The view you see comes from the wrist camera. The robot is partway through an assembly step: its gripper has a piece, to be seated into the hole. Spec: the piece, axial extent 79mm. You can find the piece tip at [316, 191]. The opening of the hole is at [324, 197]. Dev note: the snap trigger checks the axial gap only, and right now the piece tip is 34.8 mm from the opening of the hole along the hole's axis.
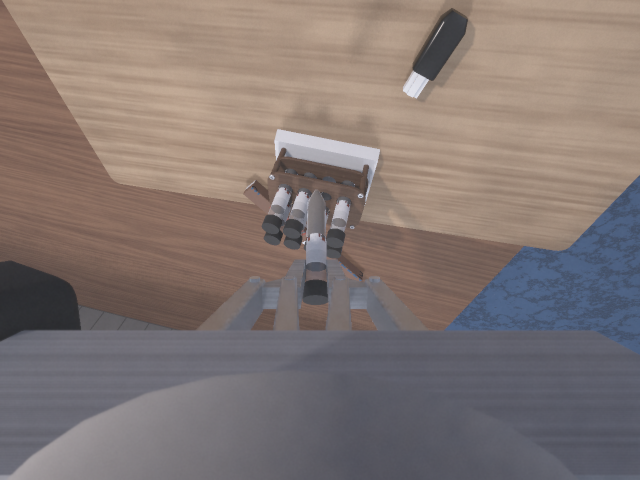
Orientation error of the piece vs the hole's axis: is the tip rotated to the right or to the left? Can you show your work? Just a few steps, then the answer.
Tip at [316, 191]
50 mm back along its center line: [316, 254]
If it were straight, that would be at [297, 252]
The difference has a component of 18.3 px to the right
At about 1.69 px/mm, that's 18.3 / 1.69 = 10.8 mm
Its back end leans asin(10.8 / 50) = 12° that way, so its tip points to the left
Final answer: Left
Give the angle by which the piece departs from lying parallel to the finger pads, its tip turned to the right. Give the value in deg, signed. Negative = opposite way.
0
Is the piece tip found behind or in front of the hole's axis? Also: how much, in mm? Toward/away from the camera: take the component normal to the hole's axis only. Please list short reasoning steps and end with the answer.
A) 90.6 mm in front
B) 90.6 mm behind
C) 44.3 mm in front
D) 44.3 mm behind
Tip at [316, 191], hole at [324, 197]
Gap along the axis ≈ 34.8 mm
Pushed straight in, it lands at [327, 157]
Its miss has a component of 39.0 px toward the viewer
Scale that way ≈ 0.88 px/mm
Offset = 39.0 / 0.88 = 44.3 mm
Final answer: C
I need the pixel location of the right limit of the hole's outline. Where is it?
[331, 199]
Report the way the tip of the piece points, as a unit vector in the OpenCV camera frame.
[0.00, -0.84, 0.54]
